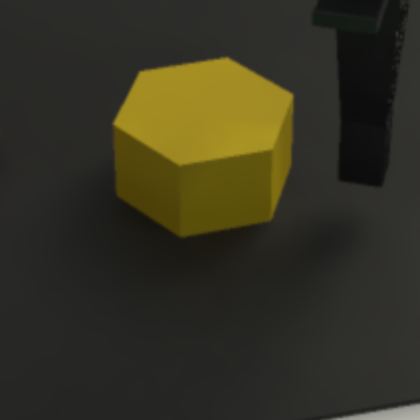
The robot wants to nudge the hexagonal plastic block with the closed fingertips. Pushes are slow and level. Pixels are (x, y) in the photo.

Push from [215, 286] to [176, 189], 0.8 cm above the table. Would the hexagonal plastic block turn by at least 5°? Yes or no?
Yes
